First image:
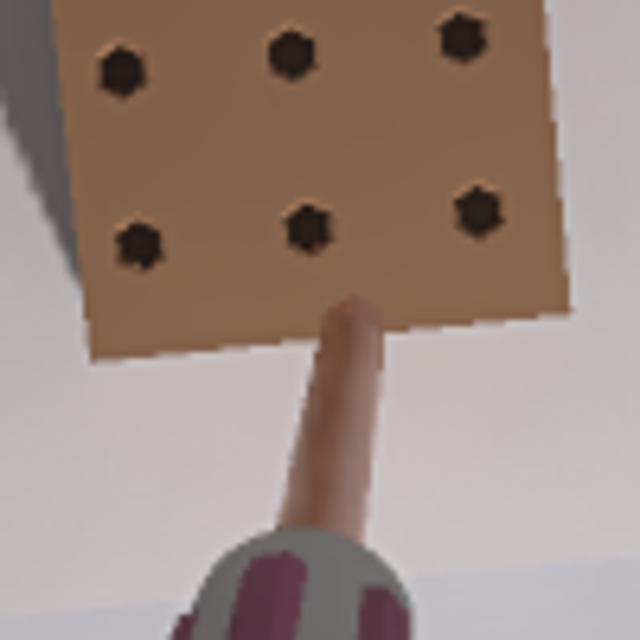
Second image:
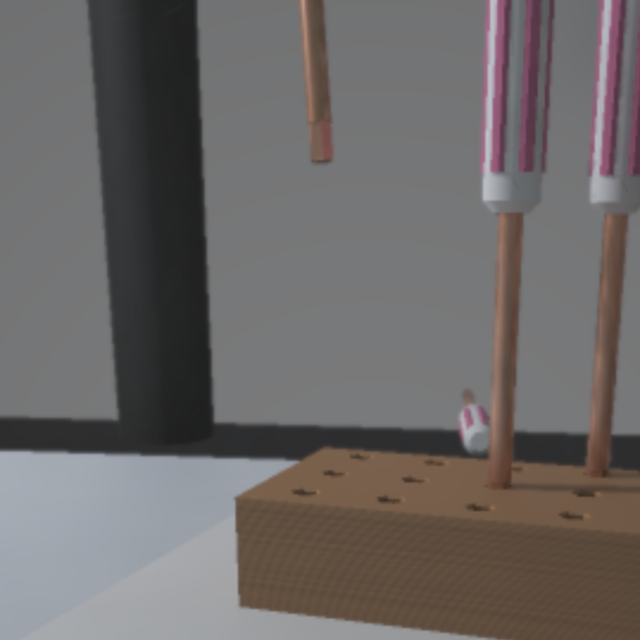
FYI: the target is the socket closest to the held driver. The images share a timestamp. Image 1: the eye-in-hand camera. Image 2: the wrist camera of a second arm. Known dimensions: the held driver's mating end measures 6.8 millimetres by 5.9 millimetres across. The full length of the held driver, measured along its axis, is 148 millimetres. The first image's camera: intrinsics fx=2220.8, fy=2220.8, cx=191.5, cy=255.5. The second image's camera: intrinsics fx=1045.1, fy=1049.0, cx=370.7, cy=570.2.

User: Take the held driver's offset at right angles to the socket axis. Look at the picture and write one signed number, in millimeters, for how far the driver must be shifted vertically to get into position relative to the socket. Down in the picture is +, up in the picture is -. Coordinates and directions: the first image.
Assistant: -3.4 mm
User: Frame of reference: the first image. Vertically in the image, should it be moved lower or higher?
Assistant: Higher
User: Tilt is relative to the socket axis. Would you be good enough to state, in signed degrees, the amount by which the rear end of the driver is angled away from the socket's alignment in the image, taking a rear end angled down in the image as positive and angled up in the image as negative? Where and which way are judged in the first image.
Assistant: +7°
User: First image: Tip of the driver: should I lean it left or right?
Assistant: Left.
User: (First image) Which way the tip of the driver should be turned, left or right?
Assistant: It should be turned to the left.
